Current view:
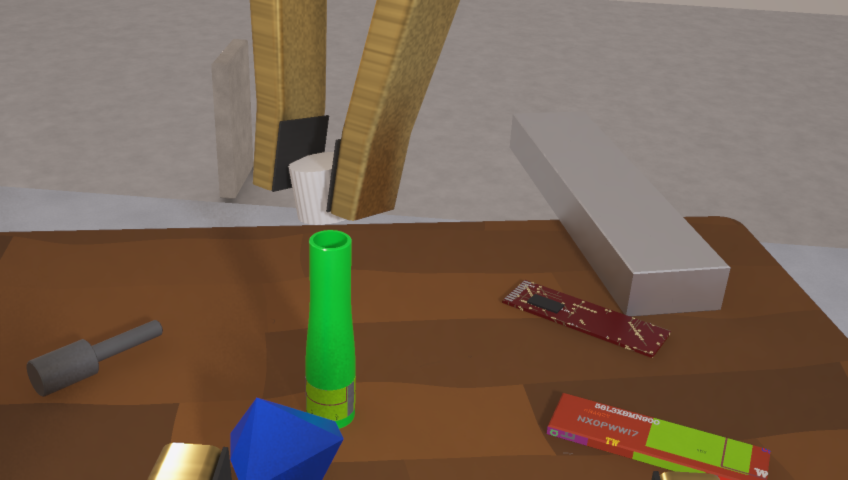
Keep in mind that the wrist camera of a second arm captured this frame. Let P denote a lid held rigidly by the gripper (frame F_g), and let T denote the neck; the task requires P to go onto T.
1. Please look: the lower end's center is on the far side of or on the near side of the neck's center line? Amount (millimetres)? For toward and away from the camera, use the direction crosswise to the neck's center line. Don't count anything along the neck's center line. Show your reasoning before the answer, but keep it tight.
Lower end at (329, 212), neck at (330, 239)
Gap along the axis ≈ 10.4 mm
Pushed straight on, it lands at (329, 241)
Its miss has a component of 1.6 px to the near side
Scale that way ≈ 1.47 px/mm
Offset = 1.6 / 1.47 = 1.1 mm
Answer: 1.1 mm to the near side
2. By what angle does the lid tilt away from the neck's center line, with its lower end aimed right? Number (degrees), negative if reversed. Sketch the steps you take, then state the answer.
Lower end at (329, 212)
10 mm back along its center line: (324, 183)
If it were straight, that would be at (329, 184)
The difference has a component of 4.9 px left
At about 3.17 px/mm, that's 4.9 / 3.17 = 1.5 mm
Its top leans asin(1.5 / 10) = 9° that way, so its lower end points right
Answer: +9
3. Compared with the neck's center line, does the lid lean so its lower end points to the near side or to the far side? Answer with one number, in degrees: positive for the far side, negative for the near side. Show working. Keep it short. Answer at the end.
If it were straight, the lid would be seen about 63° from end-on
It's seen about 71° from end-on
Its top leans 71 - 63 = 8° to the far side, so its lower end points to the near side
Answer: -8
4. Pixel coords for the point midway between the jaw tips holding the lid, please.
(323, 196)
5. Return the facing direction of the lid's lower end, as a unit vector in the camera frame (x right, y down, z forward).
[0.12, 0.92, 0.37]
